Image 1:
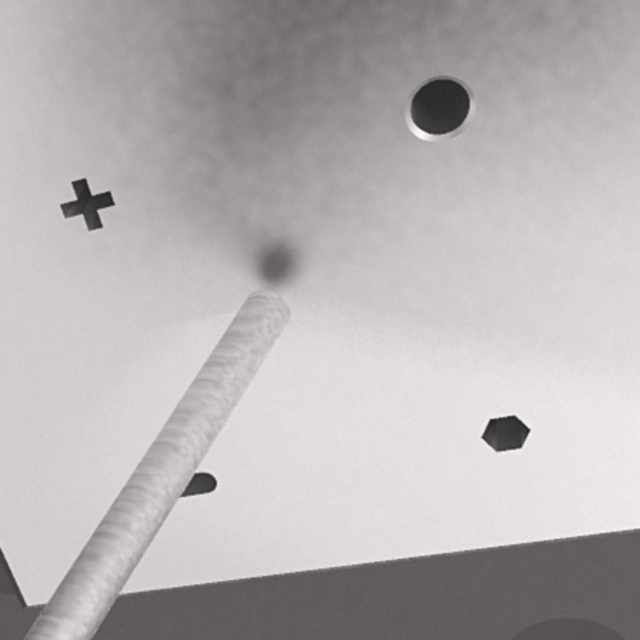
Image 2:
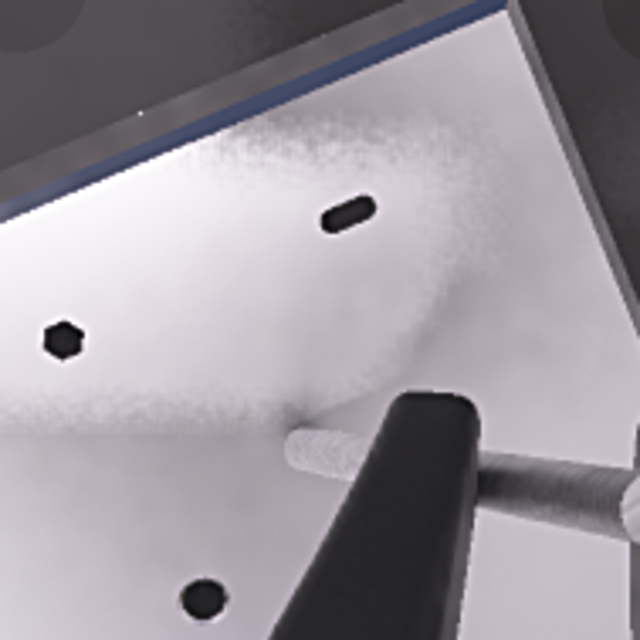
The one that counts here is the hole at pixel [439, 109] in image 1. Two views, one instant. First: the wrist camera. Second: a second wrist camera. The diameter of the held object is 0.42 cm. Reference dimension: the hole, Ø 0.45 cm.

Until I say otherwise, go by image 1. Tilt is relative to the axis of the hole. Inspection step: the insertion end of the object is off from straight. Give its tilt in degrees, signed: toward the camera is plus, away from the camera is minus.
15°
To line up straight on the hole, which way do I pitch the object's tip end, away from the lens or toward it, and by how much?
Away from the lens, 15°
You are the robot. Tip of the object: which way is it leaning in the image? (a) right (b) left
a
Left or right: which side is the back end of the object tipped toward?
Left
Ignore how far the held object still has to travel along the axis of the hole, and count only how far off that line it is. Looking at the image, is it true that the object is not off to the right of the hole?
Yes
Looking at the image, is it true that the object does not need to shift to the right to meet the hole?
No
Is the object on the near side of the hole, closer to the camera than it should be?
No
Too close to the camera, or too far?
Too far.
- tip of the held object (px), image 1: [268, 309]
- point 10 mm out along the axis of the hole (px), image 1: [437, 158]
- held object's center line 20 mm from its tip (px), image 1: [166, 467]
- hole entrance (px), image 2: [204, 601]
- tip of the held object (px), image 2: [304, 448]
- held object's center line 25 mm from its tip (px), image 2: [392, 464]
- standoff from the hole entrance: 0.40 cm
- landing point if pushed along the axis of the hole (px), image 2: [302, 436]
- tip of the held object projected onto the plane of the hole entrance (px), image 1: [273, 288]
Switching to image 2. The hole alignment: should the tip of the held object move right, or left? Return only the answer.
left
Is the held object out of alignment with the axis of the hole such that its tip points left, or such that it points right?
left
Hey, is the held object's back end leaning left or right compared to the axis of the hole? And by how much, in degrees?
15 deg right
